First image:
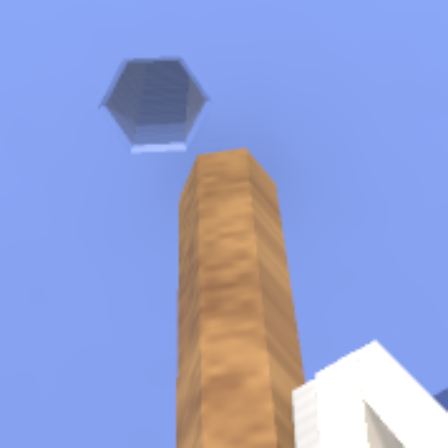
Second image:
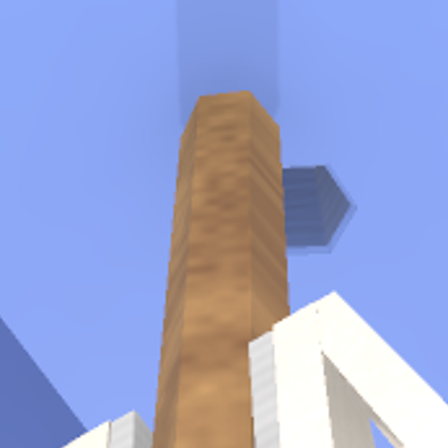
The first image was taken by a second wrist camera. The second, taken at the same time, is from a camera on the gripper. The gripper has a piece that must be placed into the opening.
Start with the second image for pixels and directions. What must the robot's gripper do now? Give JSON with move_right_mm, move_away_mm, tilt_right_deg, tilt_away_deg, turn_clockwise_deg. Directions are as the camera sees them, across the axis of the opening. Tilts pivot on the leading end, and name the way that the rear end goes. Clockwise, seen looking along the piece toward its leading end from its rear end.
{"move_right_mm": 6.0, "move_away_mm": 9.4, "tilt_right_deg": 2, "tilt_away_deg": -1, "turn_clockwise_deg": 5}
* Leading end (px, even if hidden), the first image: [227, 188]
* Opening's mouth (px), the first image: [155, 105]
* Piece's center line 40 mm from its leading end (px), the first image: [242, 408]
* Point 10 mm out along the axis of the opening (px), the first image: [149, 145]
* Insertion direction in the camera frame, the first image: [-0.02, -0.25, 0.97]
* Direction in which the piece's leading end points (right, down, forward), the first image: [-0.05, -0.23, 0.97]
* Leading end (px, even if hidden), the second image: [229, 130]
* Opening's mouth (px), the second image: [301, 209]
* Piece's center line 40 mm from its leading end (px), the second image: [225, 376]
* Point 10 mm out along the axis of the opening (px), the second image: [308, 260]
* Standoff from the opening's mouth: 0.3 mm
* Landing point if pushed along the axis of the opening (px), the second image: [229, 128]
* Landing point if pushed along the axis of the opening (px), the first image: [227, 187]
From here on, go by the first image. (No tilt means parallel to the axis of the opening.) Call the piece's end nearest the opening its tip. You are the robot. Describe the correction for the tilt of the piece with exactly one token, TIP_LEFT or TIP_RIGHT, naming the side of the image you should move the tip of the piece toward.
TIP_RIGHT
